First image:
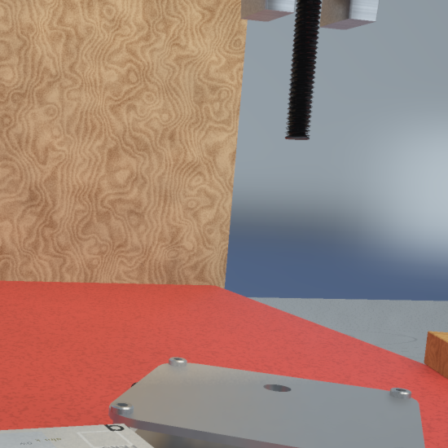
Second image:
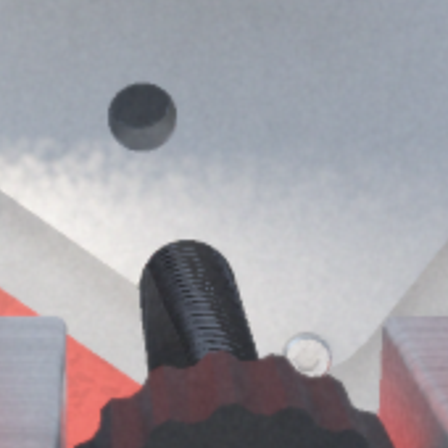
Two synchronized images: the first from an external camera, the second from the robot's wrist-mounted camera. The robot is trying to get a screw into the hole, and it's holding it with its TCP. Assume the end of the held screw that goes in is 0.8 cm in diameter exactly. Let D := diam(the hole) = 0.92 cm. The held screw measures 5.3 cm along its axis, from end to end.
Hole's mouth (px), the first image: (277, 388)
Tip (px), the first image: (297, 139)
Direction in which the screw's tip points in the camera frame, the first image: [-0.05, 0.99, 0.14]
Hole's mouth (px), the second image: (142, 117)
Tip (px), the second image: (186, 284)
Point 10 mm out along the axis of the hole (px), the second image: (144, 130)
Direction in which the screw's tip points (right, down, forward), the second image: [0.00, -0.26, 0.96]
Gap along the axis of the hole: 82.3 mm
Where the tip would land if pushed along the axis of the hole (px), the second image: (153, 118)
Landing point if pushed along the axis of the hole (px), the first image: (273, 388)

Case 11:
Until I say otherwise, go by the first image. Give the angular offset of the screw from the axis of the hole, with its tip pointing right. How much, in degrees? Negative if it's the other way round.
1

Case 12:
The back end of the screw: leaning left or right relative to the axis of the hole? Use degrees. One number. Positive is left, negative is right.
1

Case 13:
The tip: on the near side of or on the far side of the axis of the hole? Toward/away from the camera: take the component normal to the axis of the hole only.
Near side

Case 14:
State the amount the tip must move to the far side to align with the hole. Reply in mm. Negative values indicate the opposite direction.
0.7

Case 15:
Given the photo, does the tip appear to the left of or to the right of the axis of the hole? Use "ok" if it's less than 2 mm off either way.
ok

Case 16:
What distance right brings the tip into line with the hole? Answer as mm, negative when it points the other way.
1.3
